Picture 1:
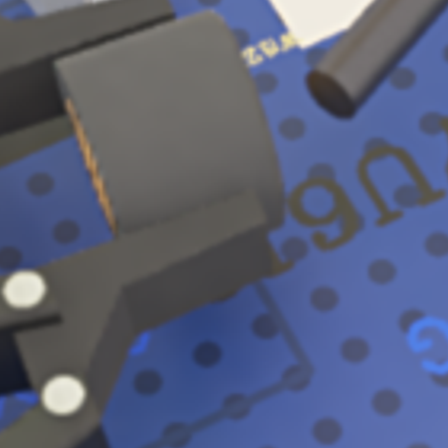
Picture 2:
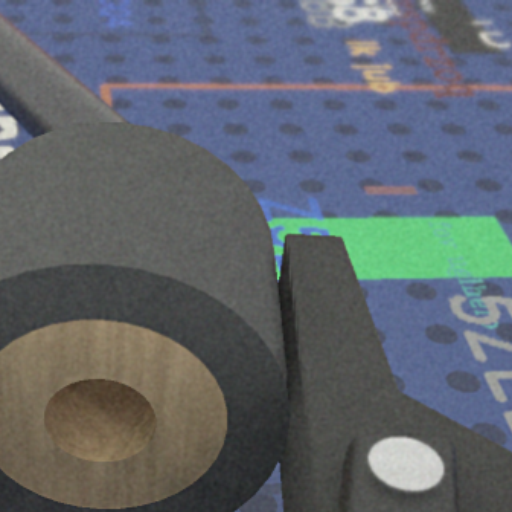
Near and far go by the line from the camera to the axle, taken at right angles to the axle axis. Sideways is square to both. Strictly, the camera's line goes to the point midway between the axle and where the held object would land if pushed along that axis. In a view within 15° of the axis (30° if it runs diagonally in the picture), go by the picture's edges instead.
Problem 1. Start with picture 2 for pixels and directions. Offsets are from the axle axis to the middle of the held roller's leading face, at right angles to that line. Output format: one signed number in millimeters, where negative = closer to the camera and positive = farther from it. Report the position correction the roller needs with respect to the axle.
3
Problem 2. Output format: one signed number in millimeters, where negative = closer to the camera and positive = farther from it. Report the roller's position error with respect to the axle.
-3
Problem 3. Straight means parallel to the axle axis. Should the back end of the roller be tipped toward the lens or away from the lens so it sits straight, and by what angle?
Away from the lens, 21°
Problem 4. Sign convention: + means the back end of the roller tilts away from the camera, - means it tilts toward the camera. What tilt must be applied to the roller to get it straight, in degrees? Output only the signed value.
+21
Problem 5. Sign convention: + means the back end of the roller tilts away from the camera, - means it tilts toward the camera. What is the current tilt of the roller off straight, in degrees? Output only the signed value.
-21
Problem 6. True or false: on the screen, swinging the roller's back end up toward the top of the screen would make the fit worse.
False
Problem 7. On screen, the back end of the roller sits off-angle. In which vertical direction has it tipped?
Down
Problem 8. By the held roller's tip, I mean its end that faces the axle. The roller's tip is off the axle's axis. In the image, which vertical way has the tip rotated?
Up
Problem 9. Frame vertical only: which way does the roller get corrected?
Toward the top
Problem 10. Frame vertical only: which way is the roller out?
Toward the bottom
